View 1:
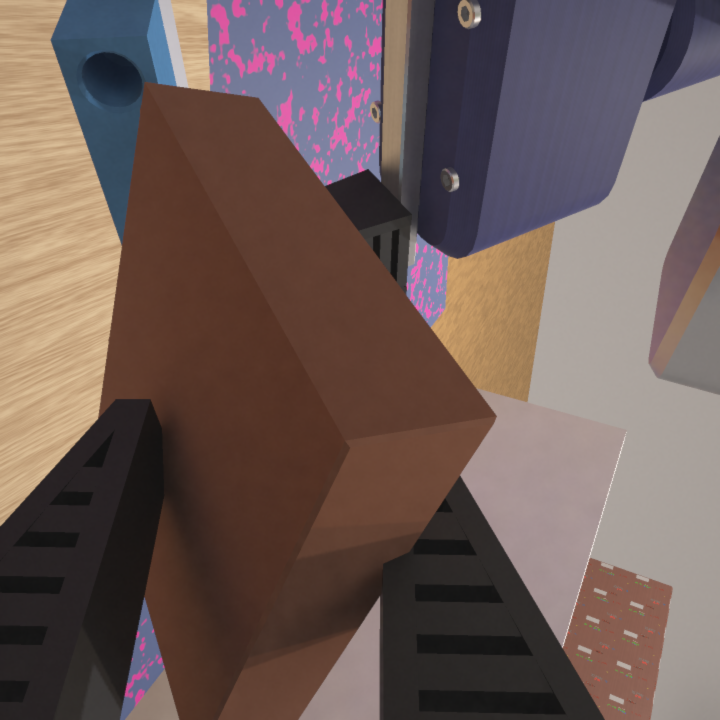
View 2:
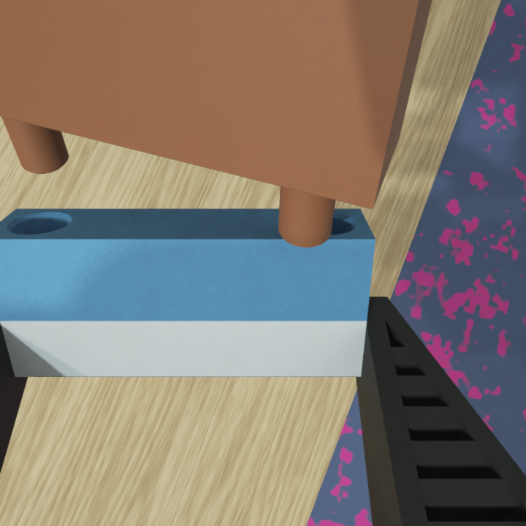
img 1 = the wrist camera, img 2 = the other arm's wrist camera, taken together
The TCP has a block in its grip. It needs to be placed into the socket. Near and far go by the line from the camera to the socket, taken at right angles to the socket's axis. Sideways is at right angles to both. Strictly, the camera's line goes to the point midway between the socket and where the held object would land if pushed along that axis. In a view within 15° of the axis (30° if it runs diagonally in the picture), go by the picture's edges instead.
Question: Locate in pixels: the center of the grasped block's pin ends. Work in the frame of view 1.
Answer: (144, 236)

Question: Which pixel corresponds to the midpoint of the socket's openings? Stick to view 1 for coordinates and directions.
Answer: (148, 208)

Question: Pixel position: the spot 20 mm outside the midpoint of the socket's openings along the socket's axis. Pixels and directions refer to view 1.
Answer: (134, 296)

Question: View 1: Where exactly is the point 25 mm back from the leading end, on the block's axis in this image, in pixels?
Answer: (189, 341)

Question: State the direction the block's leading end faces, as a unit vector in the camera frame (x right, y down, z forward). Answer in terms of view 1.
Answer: [-0.43, -0.69, 0.58]

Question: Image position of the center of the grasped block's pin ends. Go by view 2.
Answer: (166, 194)

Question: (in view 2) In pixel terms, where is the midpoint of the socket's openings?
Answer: (183, 222)

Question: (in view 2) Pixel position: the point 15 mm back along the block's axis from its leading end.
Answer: (151, 101)

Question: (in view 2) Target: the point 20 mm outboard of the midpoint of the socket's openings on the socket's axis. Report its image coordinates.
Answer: (172, 81)

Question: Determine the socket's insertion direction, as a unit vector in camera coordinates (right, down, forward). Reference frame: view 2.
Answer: [0.00, 0.90, 0.44]

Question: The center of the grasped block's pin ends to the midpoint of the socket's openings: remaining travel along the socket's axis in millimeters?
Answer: 4.1 mm

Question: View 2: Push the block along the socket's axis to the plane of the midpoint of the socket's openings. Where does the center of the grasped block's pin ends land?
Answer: (168, 220)

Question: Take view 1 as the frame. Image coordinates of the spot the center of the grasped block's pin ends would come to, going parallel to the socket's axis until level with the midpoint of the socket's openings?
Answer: (147, 220)

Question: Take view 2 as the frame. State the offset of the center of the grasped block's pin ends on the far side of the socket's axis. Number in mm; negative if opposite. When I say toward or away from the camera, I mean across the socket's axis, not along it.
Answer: +1.2

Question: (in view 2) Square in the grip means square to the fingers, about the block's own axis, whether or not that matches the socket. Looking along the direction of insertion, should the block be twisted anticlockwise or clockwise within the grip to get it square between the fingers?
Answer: anticlockwise

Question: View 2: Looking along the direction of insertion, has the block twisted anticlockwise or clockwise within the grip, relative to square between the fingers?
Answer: clockwise

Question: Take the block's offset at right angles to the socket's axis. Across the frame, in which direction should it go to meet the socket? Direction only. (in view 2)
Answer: right

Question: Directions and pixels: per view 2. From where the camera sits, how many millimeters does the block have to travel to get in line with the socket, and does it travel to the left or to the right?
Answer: 2.1 mm, to the right

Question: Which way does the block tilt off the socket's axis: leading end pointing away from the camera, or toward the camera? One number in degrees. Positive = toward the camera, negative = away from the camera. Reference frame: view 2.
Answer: -20

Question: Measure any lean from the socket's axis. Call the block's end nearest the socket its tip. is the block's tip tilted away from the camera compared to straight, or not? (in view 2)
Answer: yes

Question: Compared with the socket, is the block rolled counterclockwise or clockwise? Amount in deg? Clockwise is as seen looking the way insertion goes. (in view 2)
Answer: 21 degrees clockwise

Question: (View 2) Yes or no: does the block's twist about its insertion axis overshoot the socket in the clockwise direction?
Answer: Yes

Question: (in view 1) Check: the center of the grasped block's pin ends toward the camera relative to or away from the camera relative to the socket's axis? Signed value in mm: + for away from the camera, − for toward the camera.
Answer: +2.4

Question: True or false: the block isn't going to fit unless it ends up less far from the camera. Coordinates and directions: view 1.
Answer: True
